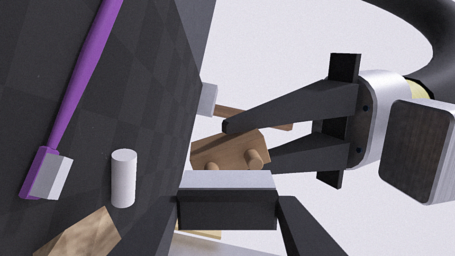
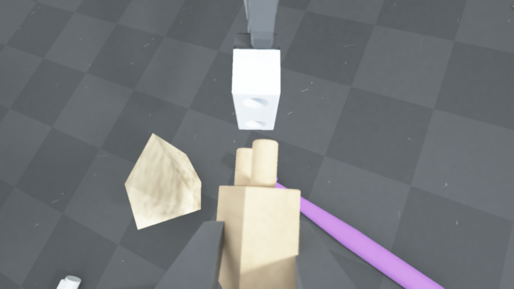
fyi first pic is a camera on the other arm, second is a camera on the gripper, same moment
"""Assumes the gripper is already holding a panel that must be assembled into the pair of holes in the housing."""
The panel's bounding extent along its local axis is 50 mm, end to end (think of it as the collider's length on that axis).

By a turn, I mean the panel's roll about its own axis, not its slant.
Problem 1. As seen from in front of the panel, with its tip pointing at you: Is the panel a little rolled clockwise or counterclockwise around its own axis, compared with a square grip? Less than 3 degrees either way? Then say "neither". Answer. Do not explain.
counterclockwise
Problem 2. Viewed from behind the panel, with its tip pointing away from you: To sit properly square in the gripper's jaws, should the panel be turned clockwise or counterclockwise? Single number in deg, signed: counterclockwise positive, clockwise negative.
17
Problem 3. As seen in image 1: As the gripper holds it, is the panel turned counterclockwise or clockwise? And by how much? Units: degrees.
17 degrees counterclockwise
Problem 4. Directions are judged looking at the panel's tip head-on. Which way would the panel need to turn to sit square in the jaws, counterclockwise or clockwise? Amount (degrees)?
17 degrees clockwise
